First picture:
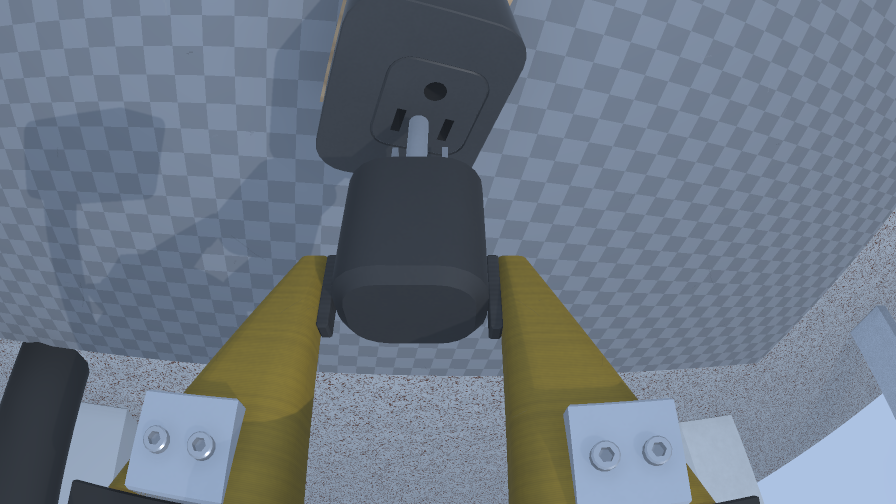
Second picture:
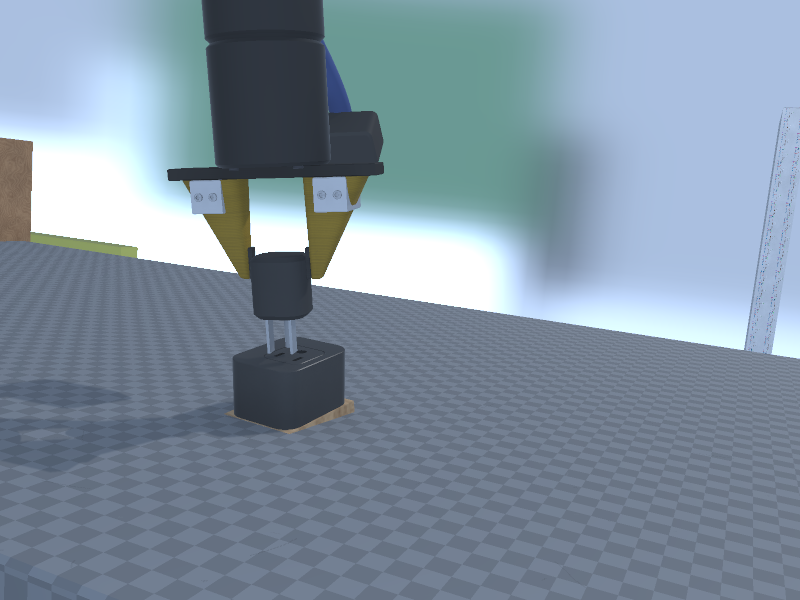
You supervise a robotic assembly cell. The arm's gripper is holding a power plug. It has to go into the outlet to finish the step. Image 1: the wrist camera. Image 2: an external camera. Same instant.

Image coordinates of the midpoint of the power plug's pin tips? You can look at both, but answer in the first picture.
[419, 140]
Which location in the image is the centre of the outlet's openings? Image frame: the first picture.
[428, 109]
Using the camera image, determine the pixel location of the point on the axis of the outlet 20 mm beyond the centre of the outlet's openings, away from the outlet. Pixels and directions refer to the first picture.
[431, 163]
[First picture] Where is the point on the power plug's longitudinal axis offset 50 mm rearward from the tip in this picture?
[410, 310]
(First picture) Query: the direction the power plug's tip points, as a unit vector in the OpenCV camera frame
[0.00, -0.78, 0.62]
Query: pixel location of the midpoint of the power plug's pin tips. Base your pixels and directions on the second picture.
[286, 350]
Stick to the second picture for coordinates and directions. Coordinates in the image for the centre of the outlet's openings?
[294, 354]
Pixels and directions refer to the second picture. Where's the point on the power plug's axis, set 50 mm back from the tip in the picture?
[279, 257]
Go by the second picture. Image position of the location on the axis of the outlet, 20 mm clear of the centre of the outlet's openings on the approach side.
[294, 318]
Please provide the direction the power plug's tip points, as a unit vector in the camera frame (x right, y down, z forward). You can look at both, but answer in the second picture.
[0.04, 0.98, 0.20]
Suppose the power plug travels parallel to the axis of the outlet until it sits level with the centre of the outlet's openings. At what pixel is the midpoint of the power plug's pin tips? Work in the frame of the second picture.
[286, 357]
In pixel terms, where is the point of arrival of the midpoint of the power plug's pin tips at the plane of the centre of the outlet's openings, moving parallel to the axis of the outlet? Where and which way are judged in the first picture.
[419, 129]
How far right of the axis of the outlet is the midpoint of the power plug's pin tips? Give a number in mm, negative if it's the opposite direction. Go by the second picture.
-5
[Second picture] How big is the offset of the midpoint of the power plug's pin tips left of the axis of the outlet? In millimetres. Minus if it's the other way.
5
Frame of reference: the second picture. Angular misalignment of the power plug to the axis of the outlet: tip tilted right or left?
Right
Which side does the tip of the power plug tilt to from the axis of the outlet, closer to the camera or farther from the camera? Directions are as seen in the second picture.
Closer
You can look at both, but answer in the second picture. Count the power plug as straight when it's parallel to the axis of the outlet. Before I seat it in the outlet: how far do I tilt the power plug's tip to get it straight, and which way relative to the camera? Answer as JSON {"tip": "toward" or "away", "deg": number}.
{"tip": "away", "deg": 2.7}
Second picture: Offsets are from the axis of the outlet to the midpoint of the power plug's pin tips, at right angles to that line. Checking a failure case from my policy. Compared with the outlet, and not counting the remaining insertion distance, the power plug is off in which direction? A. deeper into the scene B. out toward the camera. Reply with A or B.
B
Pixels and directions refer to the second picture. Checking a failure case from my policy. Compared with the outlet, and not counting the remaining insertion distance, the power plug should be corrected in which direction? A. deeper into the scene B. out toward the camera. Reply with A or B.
A
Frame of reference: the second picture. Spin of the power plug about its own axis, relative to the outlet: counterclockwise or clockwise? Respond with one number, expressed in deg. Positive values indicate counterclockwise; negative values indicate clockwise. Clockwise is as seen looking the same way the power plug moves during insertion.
19.1
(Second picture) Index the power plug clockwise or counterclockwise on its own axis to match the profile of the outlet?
Clockwise
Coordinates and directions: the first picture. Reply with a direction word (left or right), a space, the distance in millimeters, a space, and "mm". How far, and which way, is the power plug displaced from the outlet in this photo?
left 2 mm
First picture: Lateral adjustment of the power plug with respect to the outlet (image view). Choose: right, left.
Right
